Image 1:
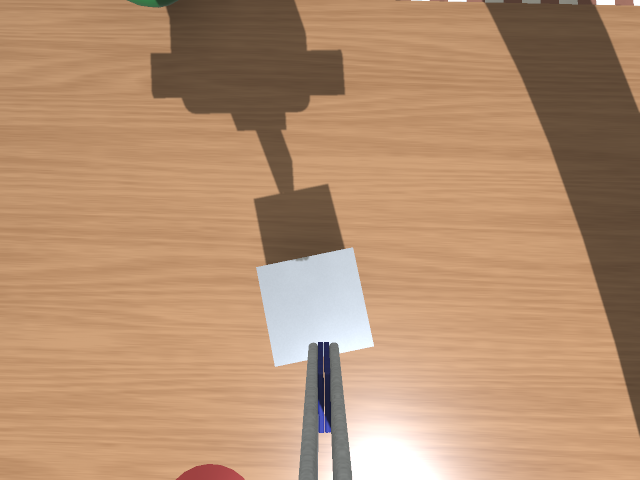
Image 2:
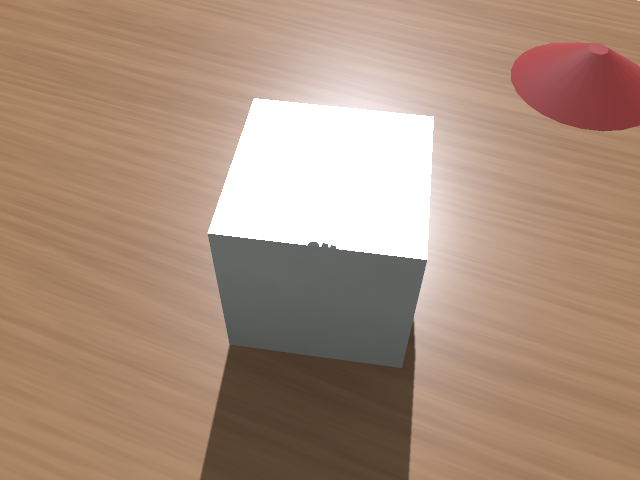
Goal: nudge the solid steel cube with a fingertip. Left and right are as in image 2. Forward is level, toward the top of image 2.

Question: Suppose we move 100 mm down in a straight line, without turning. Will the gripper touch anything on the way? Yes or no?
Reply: Yes
